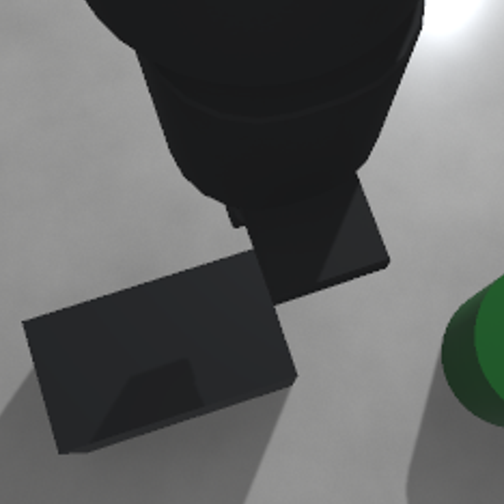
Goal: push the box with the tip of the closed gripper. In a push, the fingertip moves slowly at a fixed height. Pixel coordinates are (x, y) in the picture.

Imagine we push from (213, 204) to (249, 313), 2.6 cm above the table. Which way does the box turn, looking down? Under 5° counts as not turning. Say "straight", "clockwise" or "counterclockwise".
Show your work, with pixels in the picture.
In the picture, it goes mostly down.
The center of mass is at (166, 355). Projected to the push's height, it's at (162, 352).
The push's line passes right of the center of mass.
Pushing down, right of the center of mass, turns it clockwise.
Answer: clockwise
